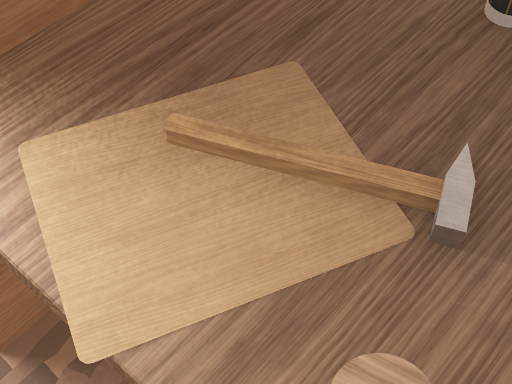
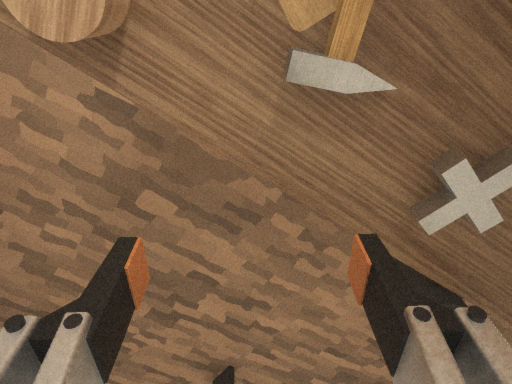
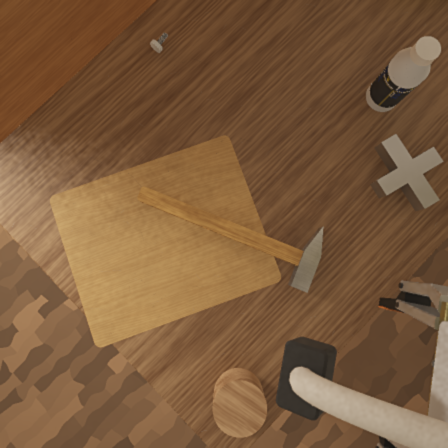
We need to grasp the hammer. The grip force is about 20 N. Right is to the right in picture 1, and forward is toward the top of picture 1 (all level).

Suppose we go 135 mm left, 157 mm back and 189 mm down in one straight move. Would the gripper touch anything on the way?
Yes
